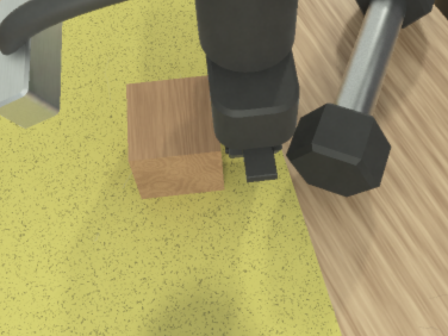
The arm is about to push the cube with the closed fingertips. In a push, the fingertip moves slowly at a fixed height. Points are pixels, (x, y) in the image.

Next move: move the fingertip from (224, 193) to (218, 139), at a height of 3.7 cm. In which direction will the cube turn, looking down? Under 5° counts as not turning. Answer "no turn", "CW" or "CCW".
CCW
